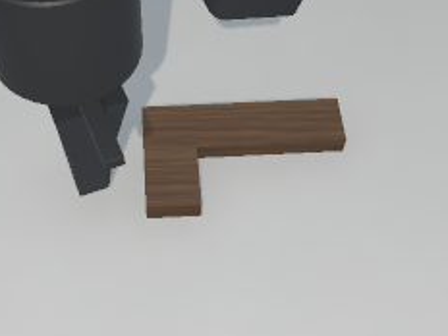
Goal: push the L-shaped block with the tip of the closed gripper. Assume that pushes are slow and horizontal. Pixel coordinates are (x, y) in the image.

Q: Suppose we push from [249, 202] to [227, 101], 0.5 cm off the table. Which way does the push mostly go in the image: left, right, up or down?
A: up

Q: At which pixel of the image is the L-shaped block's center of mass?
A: [225, 141]

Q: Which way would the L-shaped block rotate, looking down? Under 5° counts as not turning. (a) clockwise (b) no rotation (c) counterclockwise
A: c
